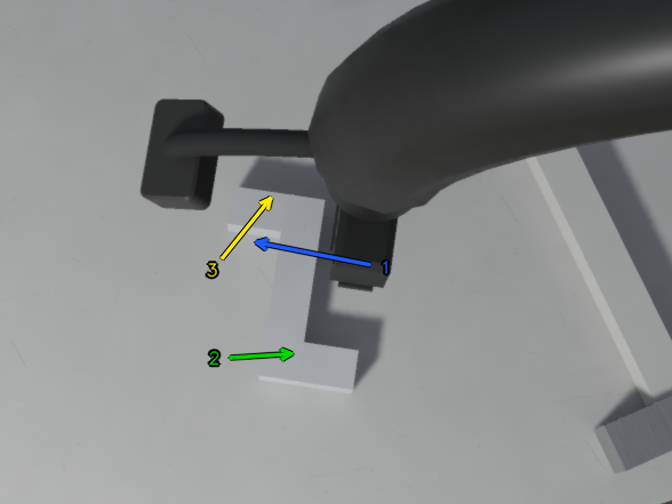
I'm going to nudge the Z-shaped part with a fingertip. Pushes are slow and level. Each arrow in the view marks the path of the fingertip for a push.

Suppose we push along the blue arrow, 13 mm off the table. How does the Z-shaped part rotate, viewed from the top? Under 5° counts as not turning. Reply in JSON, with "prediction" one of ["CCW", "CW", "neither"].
{"prediction": "CCW"}
